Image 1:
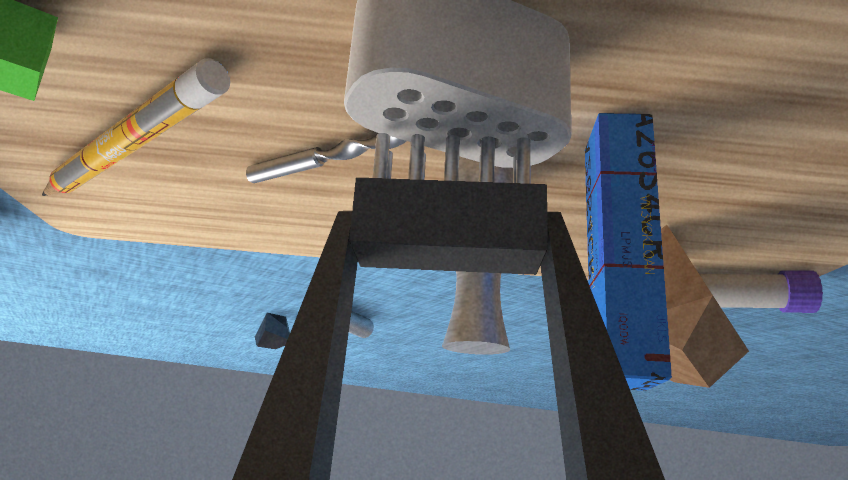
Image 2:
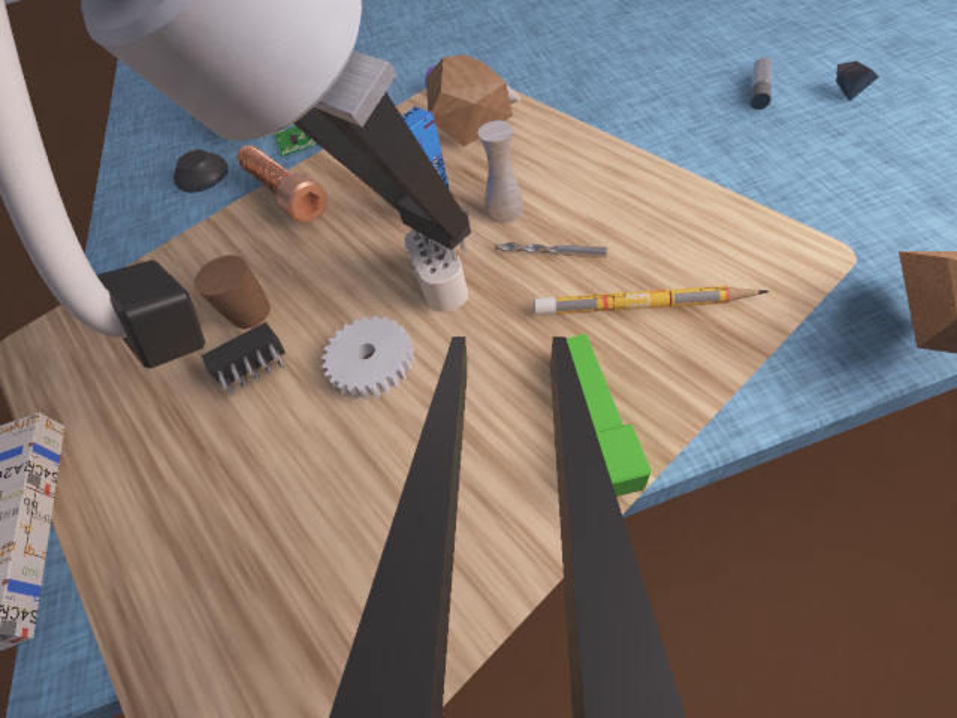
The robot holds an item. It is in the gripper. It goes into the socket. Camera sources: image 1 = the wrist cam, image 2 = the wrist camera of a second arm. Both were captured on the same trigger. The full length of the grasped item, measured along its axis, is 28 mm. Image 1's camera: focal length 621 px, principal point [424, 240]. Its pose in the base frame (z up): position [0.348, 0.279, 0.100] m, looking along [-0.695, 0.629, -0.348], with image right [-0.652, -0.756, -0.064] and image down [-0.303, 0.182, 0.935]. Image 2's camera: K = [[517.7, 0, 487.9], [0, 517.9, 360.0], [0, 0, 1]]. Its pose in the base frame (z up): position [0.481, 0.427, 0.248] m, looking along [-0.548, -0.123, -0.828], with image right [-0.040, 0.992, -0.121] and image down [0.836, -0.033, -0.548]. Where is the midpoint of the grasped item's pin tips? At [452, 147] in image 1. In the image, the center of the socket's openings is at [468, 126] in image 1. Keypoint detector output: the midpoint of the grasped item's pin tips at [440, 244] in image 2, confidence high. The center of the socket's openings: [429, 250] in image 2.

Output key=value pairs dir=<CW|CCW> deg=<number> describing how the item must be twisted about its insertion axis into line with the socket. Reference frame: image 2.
dir=CW deg=28
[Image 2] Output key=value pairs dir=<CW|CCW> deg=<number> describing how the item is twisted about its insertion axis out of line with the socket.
dir=CCW deg=28
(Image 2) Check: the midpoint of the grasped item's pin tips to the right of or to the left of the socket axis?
Right
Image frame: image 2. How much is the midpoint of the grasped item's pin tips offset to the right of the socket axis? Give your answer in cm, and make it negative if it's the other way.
+0.8
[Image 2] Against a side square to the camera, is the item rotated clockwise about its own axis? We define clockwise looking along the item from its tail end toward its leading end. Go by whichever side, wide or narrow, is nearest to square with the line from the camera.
No
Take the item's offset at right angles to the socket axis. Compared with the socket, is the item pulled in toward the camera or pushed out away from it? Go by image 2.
Pushed out
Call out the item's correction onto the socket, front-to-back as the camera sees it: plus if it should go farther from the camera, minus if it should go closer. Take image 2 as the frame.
-1 mm
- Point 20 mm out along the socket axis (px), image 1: [464, 208]
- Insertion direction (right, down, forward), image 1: [0.06, -0.94, 0.35]
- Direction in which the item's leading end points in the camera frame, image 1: [0.06, -0.93, 0.35]
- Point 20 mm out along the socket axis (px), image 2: [422, 225]
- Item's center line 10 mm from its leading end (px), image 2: [437, 231]
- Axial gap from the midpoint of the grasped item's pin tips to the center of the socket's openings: 0.2 cm
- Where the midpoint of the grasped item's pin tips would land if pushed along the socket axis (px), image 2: [441, 246]
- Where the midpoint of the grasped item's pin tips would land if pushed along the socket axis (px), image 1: [453, 141]
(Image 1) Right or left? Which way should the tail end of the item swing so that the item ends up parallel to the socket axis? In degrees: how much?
0 deg
